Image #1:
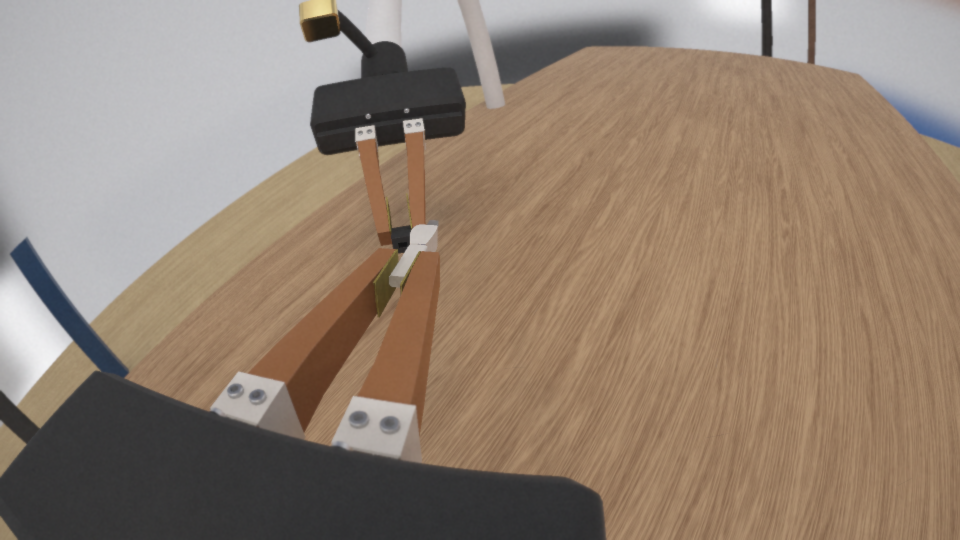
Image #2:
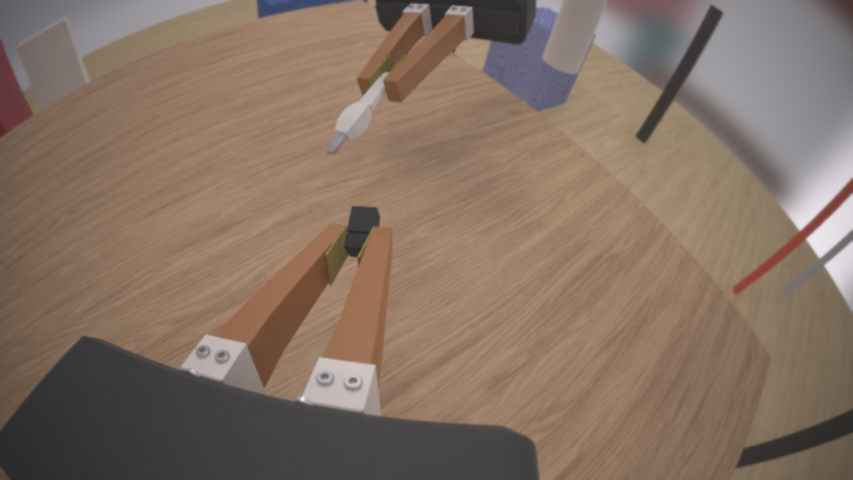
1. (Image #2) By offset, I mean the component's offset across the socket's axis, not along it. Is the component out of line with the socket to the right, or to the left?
left
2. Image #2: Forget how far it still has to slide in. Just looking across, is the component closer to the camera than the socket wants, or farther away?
closer
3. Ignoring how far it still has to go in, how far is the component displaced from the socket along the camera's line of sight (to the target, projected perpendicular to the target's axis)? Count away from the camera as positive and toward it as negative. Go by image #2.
-11.2 mm
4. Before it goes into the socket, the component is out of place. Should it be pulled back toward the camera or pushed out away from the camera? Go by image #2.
Pushed out
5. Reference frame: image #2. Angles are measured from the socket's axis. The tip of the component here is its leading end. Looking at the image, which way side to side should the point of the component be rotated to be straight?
Right
